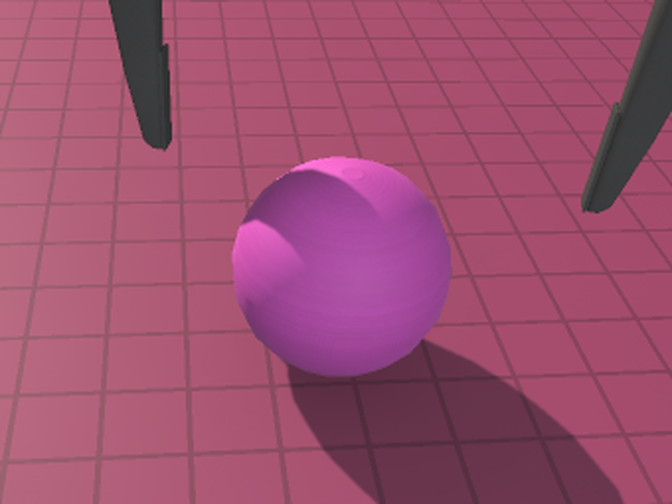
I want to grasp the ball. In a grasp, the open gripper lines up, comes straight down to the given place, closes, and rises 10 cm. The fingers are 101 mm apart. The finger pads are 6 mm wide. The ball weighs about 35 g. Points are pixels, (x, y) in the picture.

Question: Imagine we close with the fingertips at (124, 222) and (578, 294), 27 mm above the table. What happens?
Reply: It's held firmly, and lifts cleanly.
